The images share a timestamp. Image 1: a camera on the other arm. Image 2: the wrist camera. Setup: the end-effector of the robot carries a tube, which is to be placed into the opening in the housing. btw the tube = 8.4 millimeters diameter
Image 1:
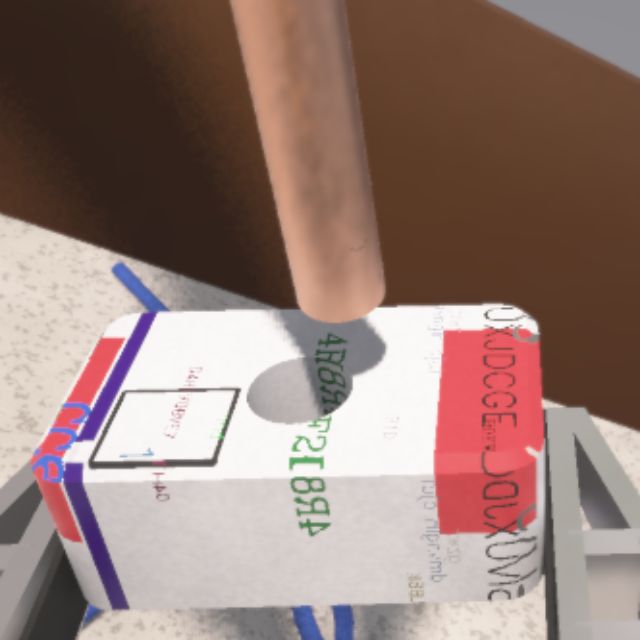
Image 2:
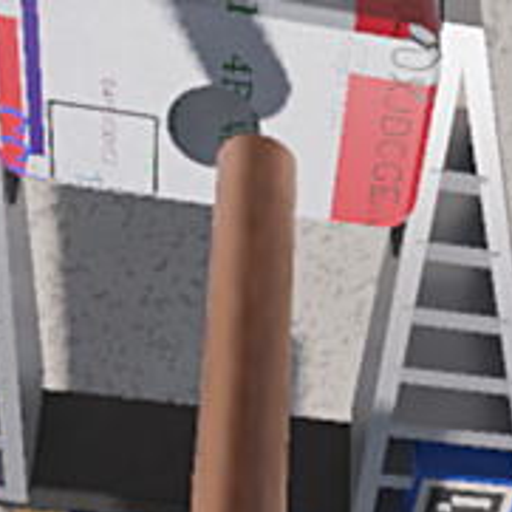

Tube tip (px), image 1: (341, 292)
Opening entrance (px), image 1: (300, 389)
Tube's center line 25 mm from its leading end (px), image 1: (298, 58)
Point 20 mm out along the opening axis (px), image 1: (268, 214)
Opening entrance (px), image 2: (213, 128)
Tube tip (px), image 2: (257, 165)
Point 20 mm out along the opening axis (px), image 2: (205, 243)
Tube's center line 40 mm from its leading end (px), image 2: (241, 470)
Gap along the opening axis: 10 mm
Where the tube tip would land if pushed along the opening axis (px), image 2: (260, 112)
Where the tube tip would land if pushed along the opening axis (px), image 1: (352, 369)
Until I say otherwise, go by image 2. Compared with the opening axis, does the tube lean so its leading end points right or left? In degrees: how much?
0°
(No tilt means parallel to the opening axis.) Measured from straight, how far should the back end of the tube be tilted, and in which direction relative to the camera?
7°, toward the camera
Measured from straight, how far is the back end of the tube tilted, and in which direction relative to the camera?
7°, away from the camera
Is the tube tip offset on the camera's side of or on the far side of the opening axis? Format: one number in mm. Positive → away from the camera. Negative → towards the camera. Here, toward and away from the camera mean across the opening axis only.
-3
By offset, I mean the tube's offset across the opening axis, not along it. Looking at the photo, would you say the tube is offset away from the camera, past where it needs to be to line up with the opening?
No
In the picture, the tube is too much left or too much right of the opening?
Too much right
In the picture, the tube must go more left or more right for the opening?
More left
